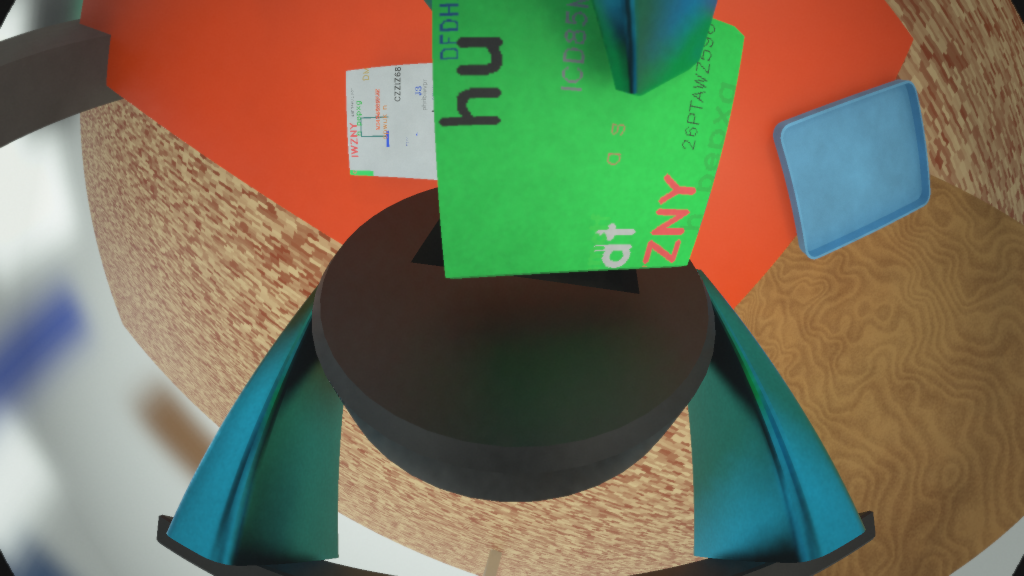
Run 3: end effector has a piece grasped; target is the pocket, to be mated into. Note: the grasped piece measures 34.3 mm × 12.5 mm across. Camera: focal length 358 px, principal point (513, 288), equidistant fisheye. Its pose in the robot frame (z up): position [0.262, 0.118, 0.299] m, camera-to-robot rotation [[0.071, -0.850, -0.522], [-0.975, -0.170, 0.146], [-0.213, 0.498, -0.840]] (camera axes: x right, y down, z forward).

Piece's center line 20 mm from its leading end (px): (582, 112)
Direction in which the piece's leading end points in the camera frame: [-0.03, 0.78, 0.62]
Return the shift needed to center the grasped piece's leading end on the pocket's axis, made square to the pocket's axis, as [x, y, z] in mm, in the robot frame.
[1.9, 7.0, -10.5]
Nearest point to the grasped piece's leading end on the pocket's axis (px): (532, 209)
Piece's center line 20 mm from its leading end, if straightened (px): (583, 114)
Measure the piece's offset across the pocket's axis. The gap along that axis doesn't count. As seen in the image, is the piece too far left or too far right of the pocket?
Too far right
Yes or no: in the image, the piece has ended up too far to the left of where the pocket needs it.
No
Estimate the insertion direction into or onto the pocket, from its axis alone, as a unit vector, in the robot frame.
[-0.98, 0.00, -0.18]
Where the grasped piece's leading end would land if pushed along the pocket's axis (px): (559, 291)
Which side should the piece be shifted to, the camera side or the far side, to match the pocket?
The far side, 11.3 mm.
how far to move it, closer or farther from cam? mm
farther, 11.3 mm
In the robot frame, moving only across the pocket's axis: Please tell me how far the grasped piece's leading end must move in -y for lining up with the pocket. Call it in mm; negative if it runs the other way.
-7.0
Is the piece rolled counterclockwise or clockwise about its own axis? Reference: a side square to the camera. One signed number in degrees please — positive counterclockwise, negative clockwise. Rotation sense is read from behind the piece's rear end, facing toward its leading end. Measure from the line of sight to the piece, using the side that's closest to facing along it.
19
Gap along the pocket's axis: 7.9 mm
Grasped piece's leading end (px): (565, 250)
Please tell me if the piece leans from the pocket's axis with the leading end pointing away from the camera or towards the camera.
Towards
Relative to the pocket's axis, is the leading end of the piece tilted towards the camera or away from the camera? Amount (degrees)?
3 deg towards
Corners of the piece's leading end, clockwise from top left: (453, 237), (647, 231), (676, 267), (453, 278)
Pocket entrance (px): (529, 247)
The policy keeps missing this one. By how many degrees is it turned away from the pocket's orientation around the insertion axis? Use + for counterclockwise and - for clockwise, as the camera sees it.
18°
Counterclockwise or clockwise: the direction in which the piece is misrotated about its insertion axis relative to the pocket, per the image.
counterclockwise
